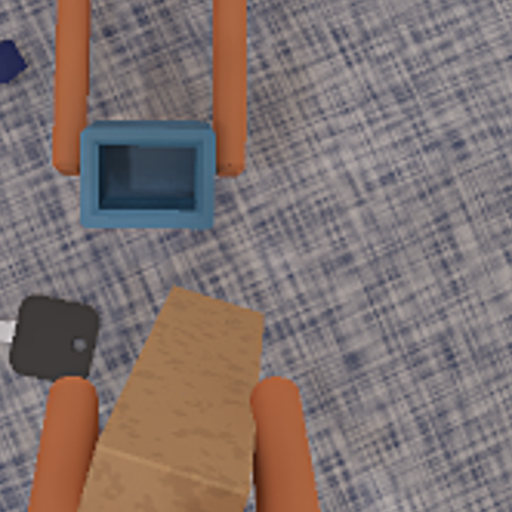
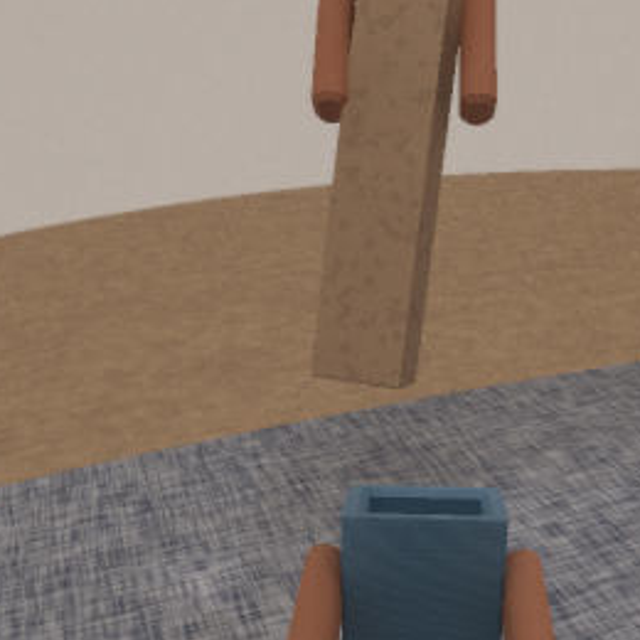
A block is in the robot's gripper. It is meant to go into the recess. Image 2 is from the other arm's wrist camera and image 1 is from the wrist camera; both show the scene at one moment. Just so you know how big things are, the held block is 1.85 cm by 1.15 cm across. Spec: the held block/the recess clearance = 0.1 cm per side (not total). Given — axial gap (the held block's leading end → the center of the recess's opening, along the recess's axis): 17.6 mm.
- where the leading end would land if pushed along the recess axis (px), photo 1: [207, 305]
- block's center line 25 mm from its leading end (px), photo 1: [200, 362]
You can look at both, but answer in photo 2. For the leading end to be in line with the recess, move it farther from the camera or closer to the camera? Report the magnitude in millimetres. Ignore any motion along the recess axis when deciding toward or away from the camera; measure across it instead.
27.2 mm closer
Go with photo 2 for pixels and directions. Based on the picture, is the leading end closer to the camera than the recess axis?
no
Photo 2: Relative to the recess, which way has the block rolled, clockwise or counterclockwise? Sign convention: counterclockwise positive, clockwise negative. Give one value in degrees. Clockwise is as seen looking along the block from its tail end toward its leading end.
-16
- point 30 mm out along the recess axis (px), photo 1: [143, 197]
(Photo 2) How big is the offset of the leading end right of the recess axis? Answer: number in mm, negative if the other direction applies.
-11.8
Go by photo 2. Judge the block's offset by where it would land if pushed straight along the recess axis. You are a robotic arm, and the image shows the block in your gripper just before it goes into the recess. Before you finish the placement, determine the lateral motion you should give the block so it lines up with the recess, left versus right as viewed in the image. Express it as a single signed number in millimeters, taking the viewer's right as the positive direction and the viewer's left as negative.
+11.8 mm
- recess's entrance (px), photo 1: [147, 178]
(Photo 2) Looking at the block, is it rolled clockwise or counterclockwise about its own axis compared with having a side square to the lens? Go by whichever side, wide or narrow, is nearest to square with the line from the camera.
clockwise
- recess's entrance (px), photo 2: [425, 501]
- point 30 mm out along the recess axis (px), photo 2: [429, 329]
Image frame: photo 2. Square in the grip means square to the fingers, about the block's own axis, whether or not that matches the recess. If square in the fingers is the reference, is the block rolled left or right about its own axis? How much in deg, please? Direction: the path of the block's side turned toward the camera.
16° left
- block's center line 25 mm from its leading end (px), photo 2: [378, 257]
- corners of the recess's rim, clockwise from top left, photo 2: [369, 489], [481, 492], [485, 513], [363, 510]
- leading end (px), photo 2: [363, 379]
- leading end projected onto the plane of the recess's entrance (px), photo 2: [363, 464]
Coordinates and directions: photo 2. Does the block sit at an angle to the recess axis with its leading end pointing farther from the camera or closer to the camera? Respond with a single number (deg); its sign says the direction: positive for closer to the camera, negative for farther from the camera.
0
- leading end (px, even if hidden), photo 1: [210, 326]
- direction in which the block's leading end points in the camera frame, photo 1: [0.10, -0.26, 0.96]
